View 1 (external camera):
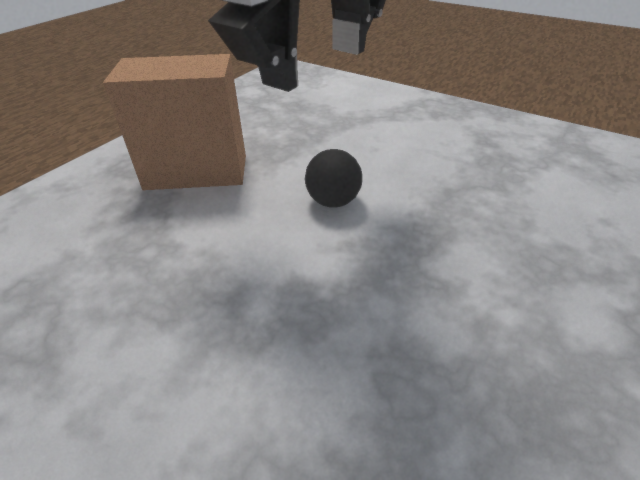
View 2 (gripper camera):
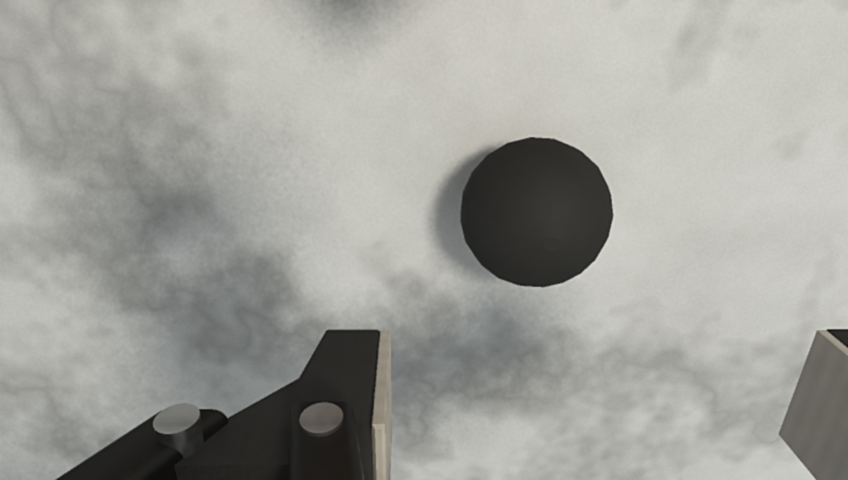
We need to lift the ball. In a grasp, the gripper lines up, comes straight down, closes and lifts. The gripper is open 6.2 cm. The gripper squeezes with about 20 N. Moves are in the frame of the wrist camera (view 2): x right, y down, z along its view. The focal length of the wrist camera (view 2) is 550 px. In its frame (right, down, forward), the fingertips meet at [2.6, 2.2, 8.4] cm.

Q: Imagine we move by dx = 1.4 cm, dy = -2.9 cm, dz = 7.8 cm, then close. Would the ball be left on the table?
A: No.
